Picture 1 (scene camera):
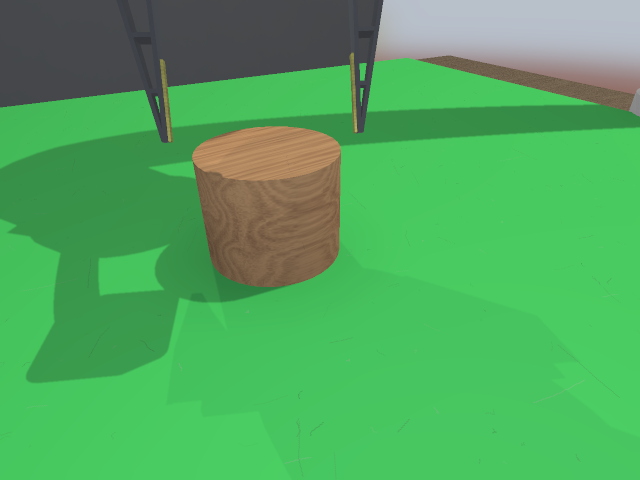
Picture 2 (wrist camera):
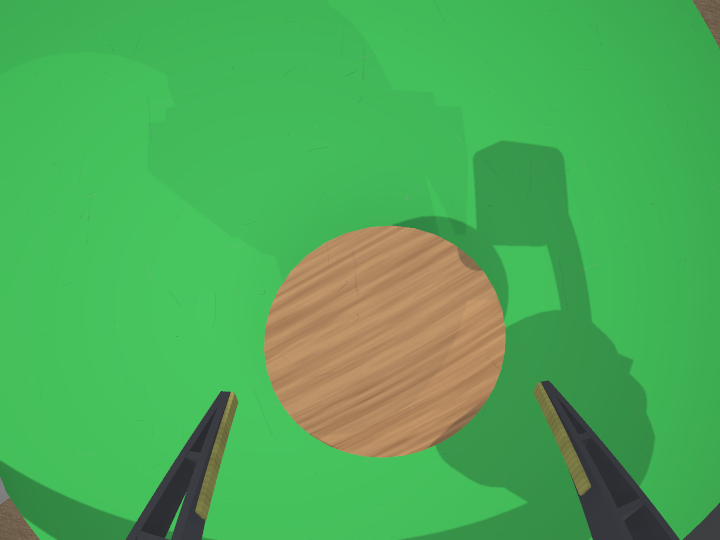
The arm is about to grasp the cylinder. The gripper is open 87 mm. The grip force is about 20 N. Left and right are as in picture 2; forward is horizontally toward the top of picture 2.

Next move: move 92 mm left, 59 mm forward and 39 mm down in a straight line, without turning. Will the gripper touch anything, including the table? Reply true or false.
true
